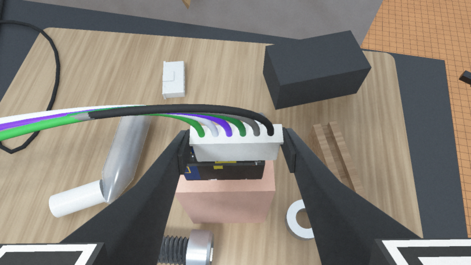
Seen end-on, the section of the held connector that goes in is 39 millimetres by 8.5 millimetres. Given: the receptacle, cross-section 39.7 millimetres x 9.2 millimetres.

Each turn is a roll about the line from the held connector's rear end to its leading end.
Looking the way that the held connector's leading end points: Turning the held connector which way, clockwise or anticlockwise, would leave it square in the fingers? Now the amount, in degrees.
0°
